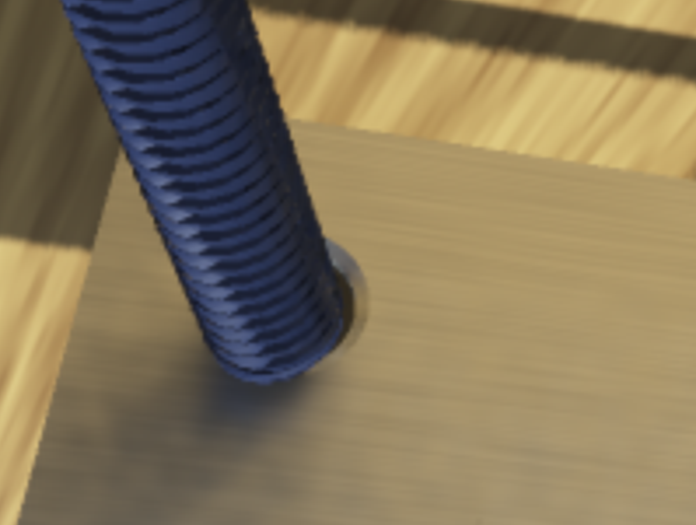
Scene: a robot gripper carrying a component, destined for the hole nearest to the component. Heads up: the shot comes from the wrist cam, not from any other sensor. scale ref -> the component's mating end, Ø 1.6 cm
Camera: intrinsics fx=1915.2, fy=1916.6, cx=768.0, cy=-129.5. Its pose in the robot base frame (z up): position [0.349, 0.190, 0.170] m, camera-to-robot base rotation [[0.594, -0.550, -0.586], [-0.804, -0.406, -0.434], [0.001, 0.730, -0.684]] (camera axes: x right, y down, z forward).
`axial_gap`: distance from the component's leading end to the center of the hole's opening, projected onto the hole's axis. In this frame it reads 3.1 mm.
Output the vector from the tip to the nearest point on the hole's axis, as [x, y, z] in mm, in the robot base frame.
[0.2, -0.4, -4.9]

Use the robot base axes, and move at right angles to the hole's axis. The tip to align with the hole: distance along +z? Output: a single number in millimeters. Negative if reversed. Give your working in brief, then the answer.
Move right ≈ 0.5 mm, along [0.36, -0.93, -0.02]
Move to the far side ≈ 4.9 mm, along [-0.01, 0.02, -1.00]
z: 0.5 × -0.02 + 4.9 × -1.0 = -4.9 mm
Answer: -4.9

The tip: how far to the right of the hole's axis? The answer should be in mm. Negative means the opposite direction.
-0.5

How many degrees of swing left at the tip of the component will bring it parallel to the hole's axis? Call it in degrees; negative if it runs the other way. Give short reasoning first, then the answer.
Tip at (276, 324)
50 mm back along its center line: (179, 62)
If it were straight, that would be at (319, 70)
The difference has a component of 140.5 px left
At about 10.62 px/mm, that's 140.5 / 10.62 = 13.2 mm
Its rear end leans asin(13.2 / 50) = 15° that way, so its tip points right
Answer: 15

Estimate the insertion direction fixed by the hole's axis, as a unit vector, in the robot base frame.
[-0.93, -0.36, 0.00]

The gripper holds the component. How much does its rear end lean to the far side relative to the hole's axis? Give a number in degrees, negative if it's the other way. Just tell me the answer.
0

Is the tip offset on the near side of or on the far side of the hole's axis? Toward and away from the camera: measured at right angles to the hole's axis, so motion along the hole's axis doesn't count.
Near side

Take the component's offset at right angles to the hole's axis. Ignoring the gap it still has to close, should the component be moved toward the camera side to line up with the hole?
No

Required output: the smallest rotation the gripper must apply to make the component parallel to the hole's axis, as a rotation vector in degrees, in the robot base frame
[0, 0, -15]
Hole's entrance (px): (285, 300)
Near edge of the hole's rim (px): (274, 364)
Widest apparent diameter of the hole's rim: 143 px
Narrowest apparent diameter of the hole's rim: 124 px
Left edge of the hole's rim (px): (214, 292)
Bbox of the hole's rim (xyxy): [213, 239, 356, 364]
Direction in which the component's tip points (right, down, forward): [0.00, 0.68, 0.73]
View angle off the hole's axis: 30 degrees
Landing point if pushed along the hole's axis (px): (274, 337)
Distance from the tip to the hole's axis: 4.9 mm
